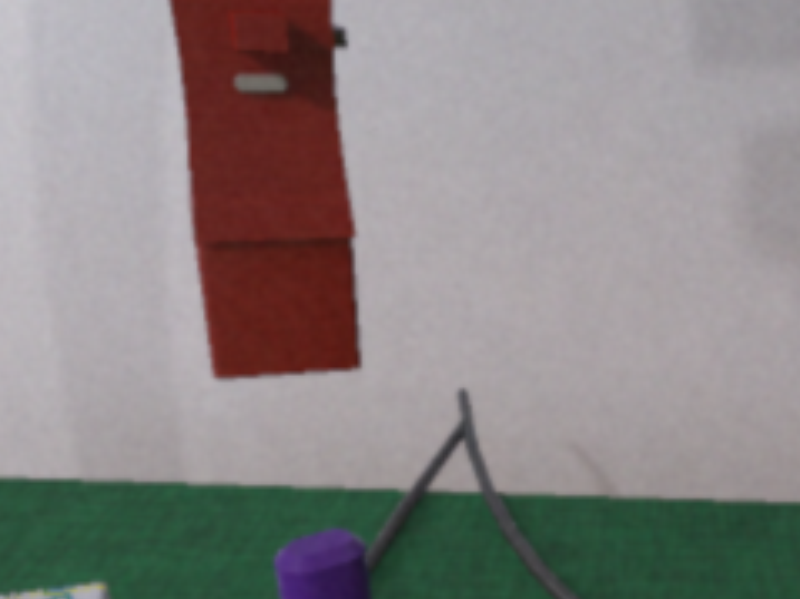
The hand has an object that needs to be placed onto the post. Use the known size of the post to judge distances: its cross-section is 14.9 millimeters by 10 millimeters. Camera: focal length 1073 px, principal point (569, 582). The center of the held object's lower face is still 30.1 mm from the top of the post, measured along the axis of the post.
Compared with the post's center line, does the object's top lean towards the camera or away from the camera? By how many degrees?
away, 1°

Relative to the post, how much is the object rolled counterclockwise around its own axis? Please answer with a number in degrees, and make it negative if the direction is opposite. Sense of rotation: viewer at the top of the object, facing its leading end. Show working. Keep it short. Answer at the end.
Across its leading end, its midline runs from (210, 363) to (354, 353)
Matched to the post, that would run from (214, 369) to (349, 348)
So it's rolled about 16° clockwise
So: -16

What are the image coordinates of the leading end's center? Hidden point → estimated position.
(284, 358)

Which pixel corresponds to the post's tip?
(319, 542)

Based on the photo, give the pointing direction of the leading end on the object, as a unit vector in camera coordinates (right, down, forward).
[-0.03, 0.87, 0.49]

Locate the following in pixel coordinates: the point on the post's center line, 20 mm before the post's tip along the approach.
(302, 426)

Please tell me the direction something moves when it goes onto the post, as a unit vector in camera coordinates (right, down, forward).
[0.01, 0.86, 0.52]

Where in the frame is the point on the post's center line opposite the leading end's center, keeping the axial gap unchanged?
(293, 361)

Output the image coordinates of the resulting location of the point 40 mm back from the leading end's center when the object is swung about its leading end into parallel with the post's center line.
(239, 57)

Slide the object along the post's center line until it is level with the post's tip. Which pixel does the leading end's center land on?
(310, 537)

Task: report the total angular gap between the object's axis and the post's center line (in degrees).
3°
